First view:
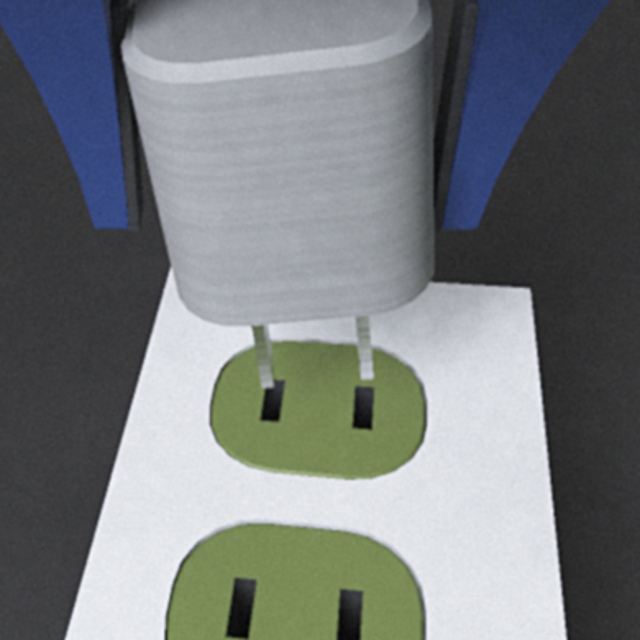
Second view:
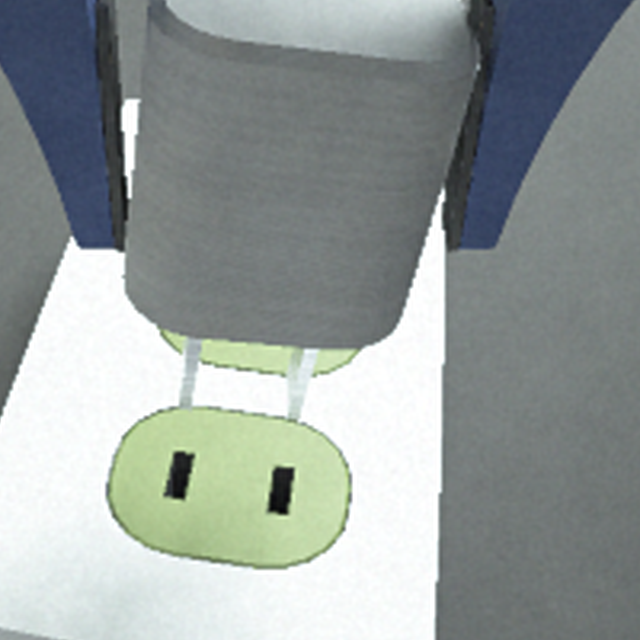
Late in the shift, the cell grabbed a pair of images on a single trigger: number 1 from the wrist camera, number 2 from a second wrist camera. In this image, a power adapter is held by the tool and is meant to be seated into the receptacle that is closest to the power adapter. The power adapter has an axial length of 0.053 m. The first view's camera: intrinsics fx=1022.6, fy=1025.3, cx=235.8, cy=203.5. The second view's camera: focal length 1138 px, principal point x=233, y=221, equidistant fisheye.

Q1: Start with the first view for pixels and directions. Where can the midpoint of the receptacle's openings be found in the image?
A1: x=317, y=403
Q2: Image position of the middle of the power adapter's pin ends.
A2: x=316, y=366
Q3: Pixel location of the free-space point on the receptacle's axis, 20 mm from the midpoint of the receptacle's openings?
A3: x=317, y=302
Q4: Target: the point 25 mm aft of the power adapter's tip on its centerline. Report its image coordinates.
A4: x=298, y=221
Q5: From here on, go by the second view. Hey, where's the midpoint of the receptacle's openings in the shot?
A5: x=230, y=482
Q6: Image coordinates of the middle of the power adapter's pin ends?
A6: x=239, y=396
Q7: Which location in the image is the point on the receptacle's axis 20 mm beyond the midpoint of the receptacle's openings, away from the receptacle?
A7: x=239, y=373
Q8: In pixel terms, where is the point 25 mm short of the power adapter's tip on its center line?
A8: x=270, y=236
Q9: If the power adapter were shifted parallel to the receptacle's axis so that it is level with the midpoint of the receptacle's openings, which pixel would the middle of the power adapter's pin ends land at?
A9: x=233, y=459
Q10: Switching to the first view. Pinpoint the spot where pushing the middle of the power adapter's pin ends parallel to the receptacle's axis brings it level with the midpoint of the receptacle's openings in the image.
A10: x=316, y=425
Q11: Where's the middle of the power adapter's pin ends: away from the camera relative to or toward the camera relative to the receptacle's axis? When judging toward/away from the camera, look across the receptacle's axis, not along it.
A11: Toward
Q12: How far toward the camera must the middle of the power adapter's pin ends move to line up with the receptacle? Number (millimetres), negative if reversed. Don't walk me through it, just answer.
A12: -4
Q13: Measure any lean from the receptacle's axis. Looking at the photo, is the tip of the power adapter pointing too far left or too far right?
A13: It's pointing too far right.
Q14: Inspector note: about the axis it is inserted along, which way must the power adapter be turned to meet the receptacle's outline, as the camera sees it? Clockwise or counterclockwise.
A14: clockwise
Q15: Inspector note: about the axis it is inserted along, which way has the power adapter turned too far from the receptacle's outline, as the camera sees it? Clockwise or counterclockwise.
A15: counterclockwise
